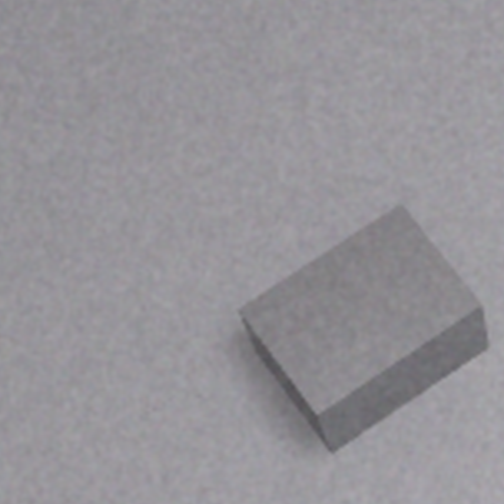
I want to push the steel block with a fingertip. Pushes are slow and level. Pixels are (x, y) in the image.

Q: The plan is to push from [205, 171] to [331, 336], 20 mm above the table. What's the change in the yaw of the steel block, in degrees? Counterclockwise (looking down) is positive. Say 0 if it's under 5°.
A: 31
